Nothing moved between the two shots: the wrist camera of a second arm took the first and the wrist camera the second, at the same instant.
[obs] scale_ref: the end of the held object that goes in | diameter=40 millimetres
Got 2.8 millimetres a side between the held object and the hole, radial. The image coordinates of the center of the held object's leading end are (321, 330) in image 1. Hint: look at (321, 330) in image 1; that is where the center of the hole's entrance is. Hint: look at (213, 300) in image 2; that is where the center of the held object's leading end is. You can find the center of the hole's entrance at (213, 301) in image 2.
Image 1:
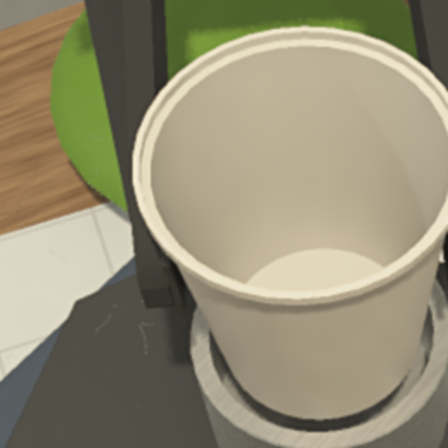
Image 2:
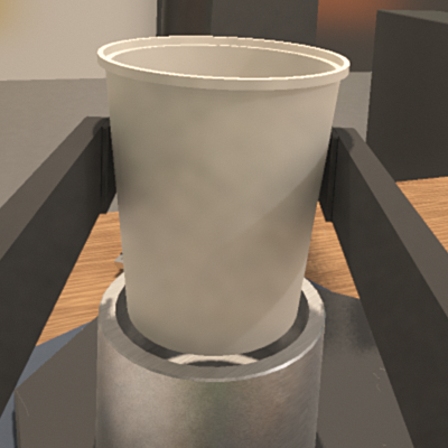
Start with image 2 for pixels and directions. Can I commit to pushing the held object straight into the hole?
Yes. It's lined up and straight, so slide it straight in.
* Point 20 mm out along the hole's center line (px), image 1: (315, 279)
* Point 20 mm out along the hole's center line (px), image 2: (217, 222)
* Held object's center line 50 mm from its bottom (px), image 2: (223, 95)
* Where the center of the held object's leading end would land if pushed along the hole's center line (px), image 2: (213, 301)
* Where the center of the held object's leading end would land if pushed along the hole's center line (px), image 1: (321, 330)
